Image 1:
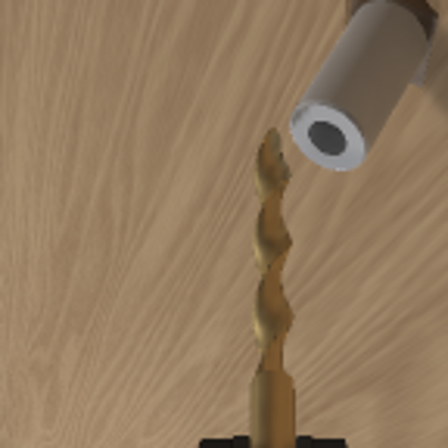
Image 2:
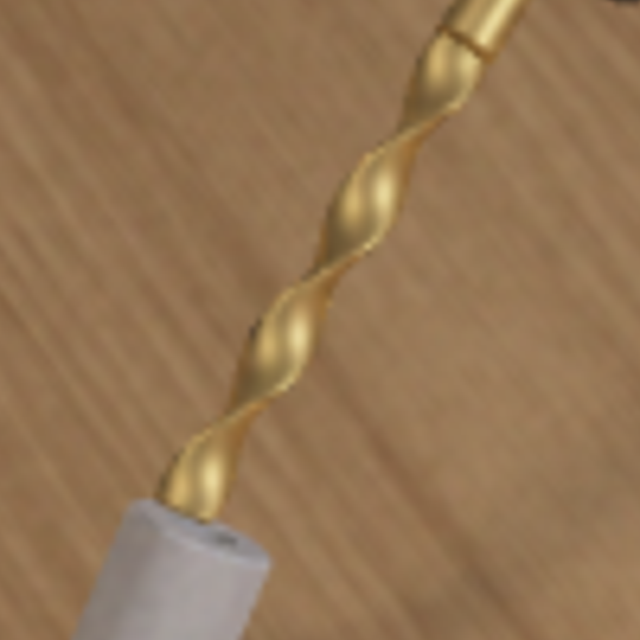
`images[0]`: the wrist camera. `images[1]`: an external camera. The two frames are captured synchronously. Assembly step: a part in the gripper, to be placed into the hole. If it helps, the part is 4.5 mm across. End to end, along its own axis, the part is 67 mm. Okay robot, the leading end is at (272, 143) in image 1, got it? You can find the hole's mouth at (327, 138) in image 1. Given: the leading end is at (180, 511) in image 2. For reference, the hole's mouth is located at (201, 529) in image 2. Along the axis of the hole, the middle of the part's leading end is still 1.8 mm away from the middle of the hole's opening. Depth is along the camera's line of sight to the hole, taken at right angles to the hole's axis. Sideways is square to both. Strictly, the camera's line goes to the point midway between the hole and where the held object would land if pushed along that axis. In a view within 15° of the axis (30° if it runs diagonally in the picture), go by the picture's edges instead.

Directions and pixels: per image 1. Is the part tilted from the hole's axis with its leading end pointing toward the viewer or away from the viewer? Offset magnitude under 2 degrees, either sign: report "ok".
away
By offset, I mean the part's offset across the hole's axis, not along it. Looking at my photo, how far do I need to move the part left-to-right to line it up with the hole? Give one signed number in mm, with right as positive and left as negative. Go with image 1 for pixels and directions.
+5.1 mm
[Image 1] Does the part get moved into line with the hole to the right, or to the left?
right
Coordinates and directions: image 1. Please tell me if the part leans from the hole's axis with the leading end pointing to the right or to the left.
left
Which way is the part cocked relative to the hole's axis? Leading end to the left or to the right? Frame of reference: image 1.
left
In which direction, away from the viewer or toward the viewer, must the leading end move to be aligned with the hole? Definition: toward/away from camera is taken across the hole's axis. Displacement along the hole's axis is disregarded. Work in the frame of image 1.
toward
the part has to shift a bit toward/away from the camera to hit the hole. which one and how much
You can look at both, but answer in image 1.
toward, 4.0 mm
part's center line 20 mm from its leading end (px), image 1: (272, 264)
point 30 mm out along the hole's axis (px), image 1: (213, 324)
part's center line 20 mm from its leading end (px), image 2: (335, 257)
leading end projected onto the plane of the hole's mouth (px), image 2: (170, 536)
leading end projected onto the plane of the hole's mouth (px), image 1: (279, 133)
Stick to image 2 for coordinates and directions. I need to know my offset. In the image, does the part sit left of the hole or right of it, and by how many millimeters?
Left of it, 1.7 mm
